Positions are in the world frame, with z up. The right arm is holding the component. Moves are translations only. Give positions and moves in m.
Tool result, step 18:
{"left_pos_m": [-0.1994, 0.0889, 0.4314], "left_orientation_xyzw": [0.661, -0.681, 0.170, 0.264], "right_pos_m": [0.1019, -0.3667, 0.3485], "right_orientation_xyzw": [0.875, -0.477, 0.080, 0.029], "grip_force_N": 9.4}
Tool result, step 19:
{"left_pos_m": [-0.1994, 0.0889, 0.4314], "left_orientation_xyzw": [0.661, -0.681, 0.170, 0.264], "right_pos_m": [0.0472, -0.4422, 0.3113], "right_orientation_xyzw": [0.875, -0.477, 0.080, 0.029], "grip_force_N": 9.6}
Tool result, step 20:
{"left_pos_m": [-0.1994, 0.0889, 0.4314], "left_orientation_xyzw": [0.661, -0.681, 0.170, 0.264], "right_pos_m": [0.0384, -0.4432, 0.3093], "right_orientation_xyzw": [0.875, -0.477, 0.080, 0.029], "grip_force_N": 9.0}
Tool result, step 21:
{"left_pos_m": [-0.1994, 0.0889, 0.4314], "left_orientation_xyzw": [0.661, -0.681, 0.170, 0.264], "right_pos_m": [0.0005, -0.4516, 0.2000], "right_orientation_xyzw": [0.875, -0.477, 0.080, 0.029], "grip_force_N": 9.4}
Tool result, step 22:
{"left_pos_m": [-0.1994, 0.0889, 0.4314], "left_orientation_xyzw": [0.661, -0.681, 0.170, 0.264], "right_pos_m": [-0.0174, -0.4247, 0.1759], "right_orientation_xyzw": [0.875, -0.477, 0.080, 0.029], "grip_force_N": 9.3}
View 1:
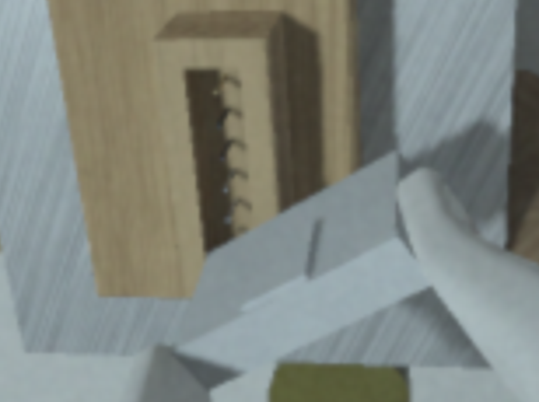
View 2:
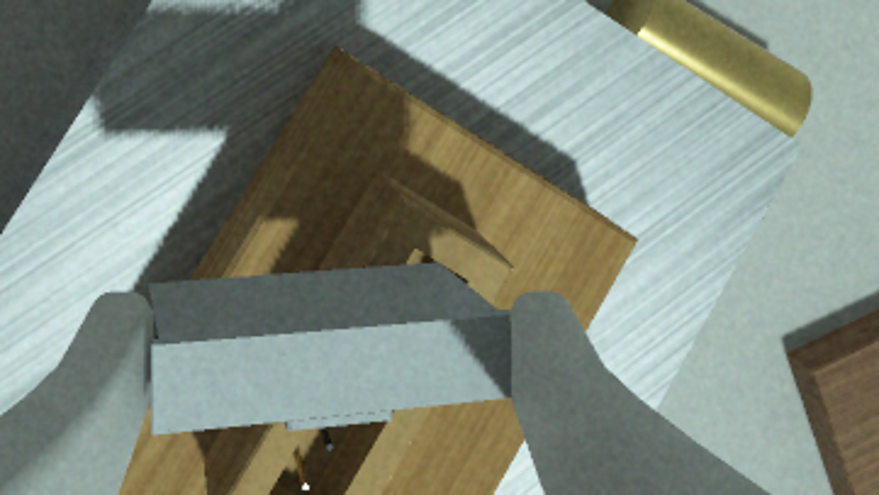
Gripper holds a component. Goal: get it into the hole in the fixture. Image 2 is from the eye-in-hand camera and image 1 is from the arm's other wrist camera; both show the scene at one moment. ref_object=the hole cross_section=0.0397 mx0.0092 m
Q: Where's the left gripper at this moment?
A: [-0.1994, 0.0889, 0.4314]

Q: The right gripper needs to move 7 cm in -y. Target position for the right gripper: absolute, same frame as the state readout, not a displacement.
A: [-0.0174, -0.4947, 0.1759]

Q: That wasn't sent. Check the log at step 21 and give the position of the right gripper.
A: [0.0005, -0.4516, 0.2000]
